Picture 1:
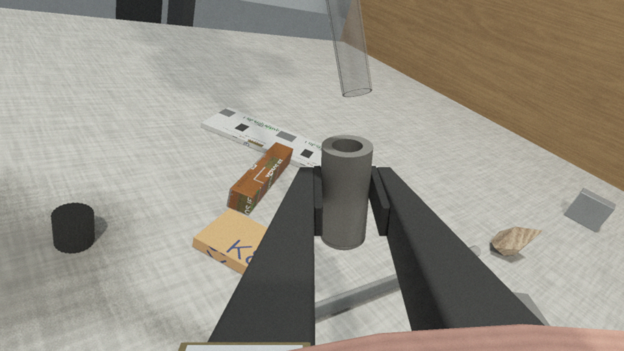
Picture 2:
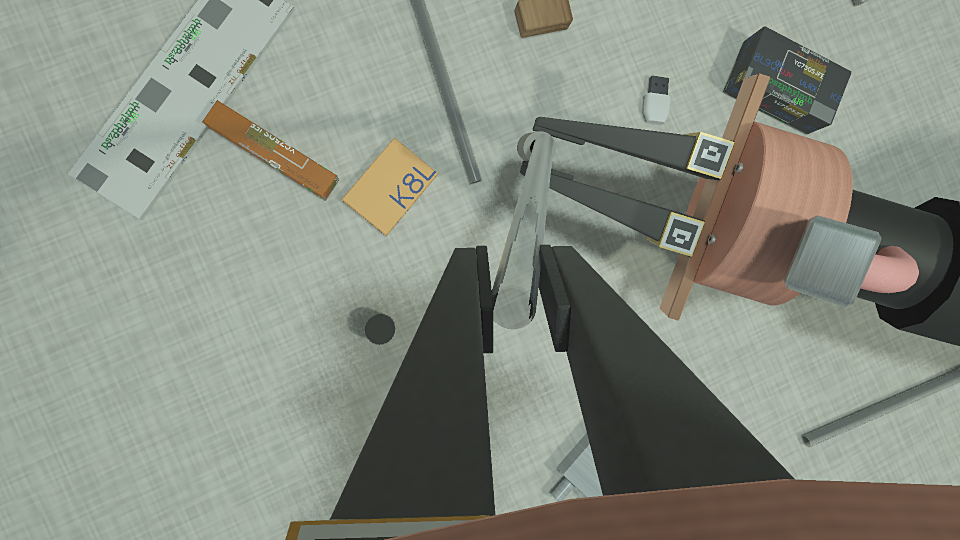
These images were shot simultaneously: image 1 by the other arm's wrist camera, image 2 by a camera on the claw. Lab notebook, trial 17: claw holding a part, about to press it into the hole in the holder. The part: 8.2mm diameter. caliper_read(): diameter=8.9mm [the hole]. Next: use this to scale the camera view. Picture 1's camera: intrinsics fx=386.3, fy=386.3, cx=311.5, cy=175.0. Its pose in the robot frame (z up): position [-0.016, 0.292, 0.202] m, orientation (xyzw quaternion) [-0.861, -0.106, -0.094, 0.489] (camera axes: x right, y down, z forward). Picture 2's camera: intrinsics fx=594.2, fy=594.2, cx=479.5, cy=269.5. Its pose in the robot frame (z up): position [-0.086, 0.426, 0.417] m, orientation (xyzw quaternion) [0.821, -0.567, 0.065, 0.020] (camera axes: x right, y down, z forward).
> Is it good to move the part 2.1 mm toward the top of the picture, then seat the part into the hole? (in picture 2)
Not yet. That move goes the wrong way. Swing the part's rear end 9° right and 9° toward the top of the picture, pivoting on its tip. Shift the part 2.1 mm toward the bottom of the picture. Then slide it straight in.
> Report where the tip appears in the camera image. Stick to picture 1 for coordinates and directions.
(357, 92)
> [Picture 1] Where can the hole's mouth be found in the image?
(347, 145)
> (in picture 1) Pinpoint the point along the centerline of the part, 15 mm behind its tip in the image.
(347, 34)
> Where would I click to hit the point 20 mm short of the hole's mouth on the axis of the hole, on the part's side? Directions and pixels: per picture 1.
(350, 75)
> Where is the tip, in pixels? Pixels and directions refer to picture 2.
(544, 143)
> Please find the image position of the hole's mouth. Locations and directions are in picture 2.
(539, 148)
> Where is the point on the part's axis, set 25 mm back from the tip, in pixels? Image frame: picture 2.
(542, 153)
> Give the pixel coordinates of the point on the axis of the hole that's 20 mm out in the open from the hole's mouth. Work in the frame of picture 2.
(546, 148)
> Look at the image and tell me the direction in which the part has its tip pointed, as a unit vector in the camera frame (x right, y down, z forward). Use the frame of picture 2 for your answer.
[0.13, -0.36, 0.92]
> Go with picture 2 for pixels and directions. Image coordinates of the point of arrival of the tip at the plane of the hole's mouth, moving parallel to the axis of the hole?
(539, 143)
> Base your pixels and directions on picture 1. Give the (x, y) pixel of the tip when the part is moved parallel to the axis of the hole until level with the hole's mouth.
(354, 144)
